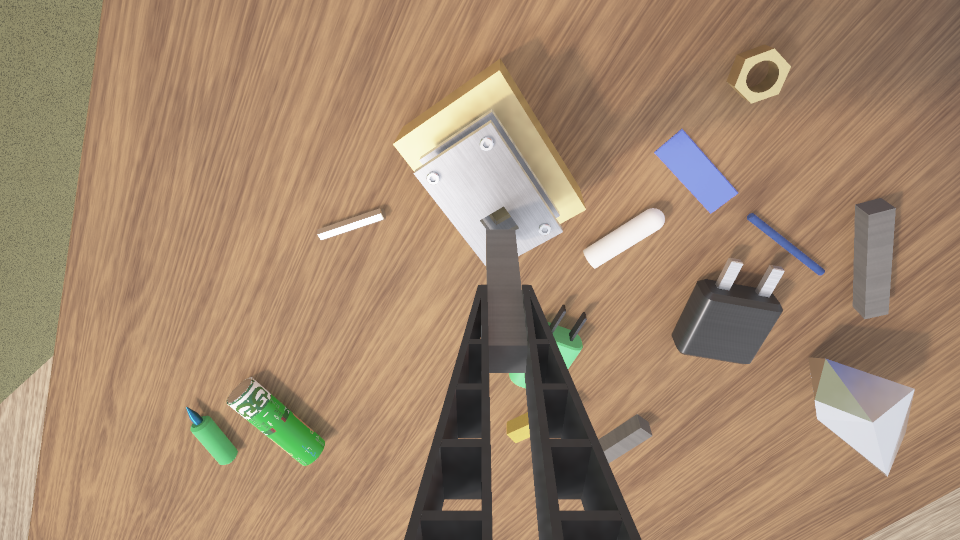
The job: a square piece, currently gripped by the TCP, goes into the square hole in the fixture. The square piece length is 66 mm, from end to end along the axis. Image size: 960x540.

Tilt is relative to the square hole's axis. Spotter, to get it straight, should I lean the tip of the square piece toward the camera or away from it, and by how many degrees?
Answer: Away from the camera, 3°
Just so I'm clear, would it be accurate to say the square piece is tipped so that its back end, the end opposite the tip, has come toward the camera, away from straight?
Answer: No
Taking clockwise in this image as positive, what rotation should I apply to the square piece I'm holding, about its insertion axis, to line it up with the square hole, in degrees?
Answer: -34°
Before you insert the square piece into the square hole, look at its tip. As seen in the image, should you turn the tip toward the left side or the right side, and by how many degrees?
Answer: The right side, 3 degrees
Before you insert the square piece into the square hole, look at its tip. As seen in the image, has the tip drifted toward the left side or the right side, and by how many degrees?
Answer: The left side, 3 degrees
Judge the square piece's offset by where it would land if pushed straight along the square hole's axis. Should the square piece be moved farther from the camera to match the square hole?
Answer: No
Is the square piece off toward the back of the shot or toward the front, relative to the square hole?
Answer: Toward the back
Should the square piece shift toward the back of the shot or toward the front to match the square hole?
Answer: Toward the front
